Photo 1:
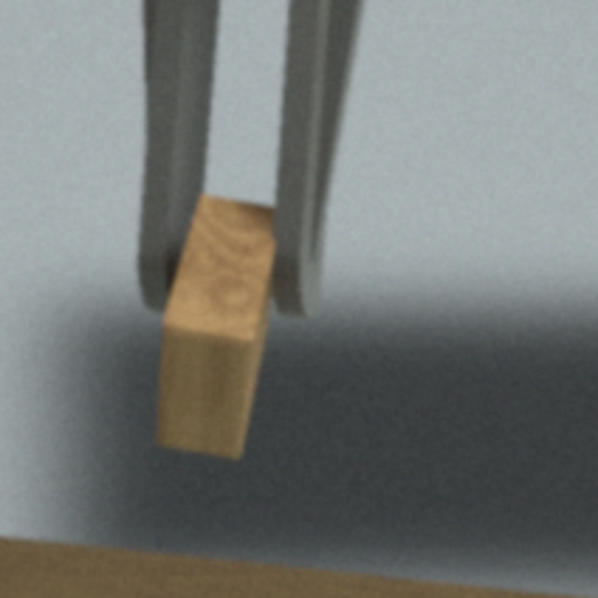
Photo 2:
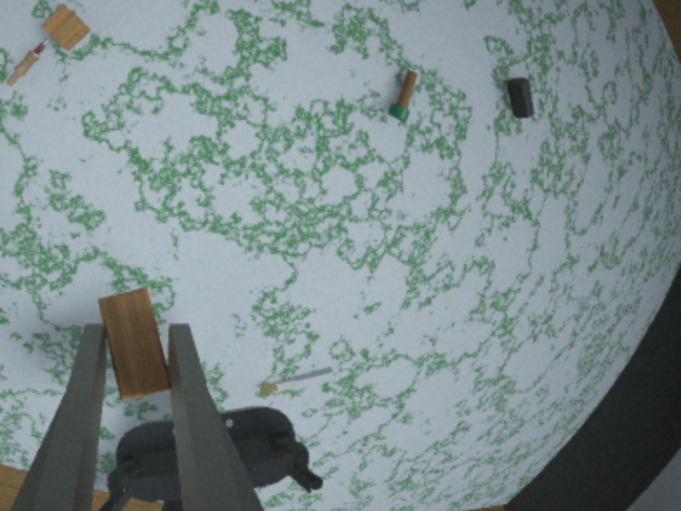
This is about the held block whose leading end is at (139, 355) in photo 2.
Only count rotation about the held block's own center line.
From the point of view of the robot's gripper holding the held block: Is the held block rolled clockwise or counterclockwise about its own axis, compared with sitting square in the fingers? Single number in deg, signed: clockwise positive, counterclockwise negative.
-13.4
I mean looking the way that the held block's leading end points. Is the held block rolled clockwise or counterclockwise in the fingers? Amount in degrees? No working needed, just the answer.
counterclockwise, 13.4°
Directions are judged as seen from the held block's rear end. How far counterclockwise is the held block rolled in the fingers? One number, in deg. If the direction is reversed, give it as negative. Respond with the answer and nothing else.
13.4
